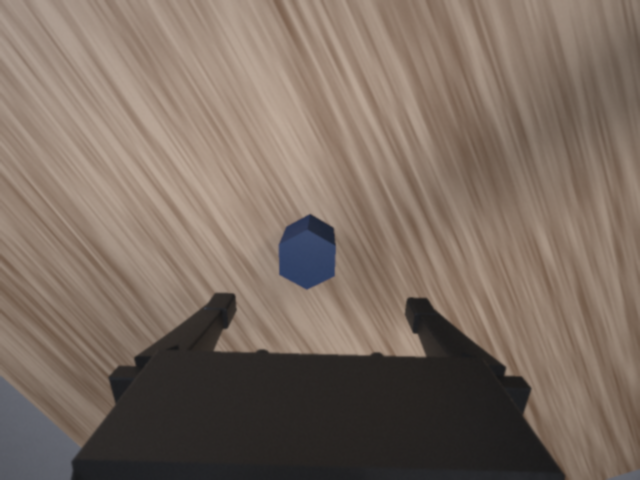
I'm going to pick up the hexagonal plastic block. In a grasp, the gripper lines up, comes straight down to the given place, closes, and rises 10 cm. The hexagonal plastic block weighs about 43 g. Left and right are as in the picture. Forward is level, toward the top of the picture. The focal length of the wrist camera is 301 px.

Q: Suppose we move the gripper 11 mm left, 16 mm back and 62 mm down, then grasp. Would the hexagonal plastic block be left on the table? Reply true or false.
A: true
